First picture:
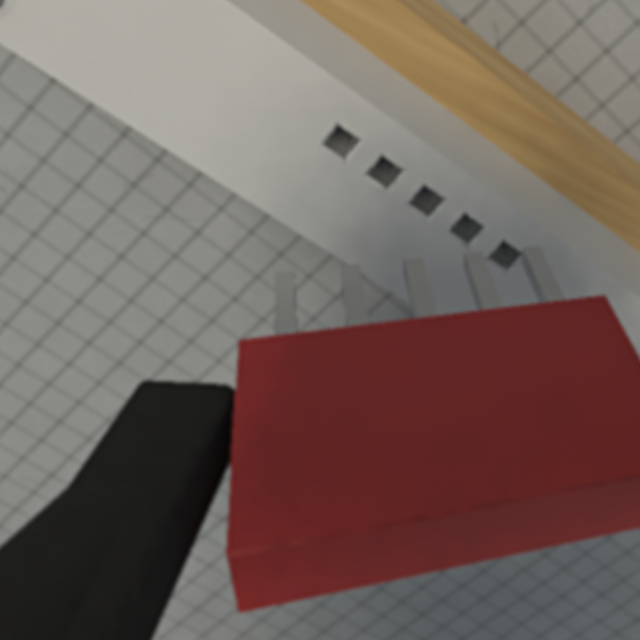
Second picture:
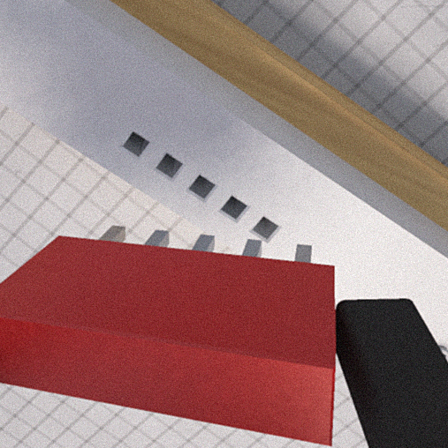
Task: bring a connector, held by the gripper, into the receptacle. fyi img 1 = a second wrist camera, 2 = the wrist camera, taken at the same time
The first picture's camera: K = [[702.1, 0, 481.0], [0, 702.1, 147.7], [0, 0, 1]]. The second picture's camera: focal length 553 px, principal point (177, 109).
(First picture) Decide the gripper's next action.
Tilt the connector's tail end 12.3° left and 8.5° towards the camera, pivoting on its leading end. Twist it 36.2° clockwise, as seen from its tail end. Move the connector 0.0012 m right. Then slide it straight in.
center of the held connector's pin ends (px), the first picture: (412, 265)
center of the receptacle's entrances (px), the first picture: (426, 202)
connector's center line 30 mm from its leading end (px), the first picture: (463, 473)
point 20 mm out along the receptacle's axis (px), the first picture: (422, 273)
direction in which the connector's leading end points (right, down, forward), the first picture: [-0.24, -0.52, 0.82]
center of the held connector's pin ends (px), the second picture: (207, 241)
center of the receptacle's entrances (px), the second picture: (201, 188)
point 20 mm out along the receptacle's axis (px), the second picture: (200, 242)
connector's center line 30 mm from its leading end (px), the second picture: (153, 341)
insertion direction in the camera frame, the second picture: [0.06, -0.32, 0.95]
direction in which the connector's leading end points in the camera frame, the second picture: [0.26, -0.17, 0.95]
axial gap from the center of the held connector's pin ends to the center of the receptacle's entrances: 0.0189 m
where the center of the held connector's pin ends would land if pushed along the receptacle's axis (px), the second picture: (208, 190)
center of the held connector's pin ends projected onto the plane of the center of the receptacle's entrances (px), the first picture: (418, 199)
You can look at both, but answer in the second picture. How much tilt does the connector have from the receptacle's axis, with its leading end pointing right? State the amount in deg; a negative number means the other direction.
+12.2
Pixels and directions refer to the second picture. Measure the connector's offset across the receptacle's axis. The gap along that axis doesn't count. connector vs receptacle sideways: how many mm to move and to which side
1.2 mm, left
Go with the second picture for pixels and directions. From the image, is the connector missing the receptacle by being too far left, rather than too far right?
No
